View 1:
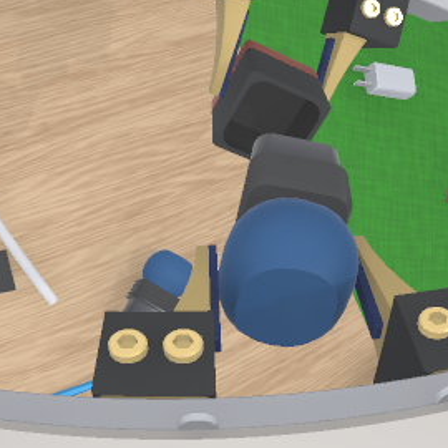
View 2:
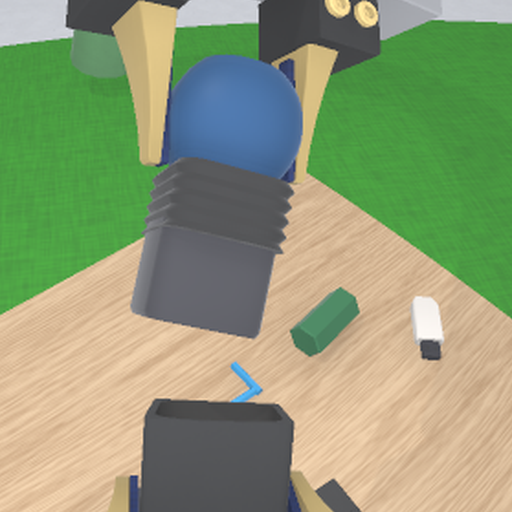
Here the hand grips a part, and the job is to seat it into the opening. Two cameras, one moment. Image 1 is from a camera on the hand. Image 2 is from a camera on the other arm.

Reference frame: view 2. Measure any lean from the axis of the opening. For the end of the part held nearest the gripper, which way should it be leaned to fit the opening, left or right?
left

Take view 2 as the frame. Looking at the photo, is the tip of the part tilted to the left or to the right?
To the left.

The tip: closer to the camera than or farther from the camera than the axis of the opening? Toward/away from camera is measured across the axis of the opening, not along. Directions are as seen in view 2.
Farther

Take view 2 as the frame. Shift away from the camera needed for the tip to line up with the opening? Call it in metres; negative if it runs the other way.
-0.0037

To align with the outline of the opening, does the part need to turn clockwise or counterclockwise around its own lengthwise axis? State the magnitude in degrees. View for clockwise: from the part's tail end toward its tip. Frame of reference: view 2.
Clockwise, 17 degrees

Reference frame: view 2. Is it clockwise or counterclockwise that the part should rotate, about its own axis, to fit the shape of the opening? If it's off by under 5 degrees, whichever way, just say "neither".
Clockwise

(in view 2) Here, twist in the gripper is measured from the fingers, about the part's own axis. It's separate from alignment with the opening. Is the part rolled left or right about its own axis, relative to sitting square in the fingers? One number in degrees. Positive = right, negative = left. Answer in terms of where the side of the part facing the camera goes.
-11

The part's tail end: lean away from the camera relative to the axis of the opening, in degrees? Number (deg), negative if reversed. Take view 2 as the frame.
0
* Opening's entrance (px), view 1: [271, 125]
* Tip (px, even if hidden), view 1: [290, 174]
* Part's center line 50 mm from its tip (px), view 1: [285, 308]
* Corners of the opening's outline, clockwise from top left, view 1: [255, 76], [325, 108], [286, 169], [217, 141]
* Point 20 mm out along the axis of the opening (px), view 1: [279, 164]
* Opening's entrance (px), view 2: [218, 410]
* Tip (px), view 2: [191, 325]
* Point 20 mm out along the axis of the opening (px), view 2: [223, 302]
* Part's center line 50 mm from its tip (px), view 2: [239, 78]
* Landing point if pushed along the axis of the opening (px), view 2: [186, 406]
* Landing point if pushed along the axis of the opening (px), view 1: [283, 143]

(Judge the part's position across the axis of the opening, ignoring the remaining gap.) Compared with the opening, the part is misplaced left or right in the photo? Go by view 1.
Right

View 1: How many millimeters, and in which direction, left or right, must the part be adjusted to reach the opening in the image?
2.0 mm, left
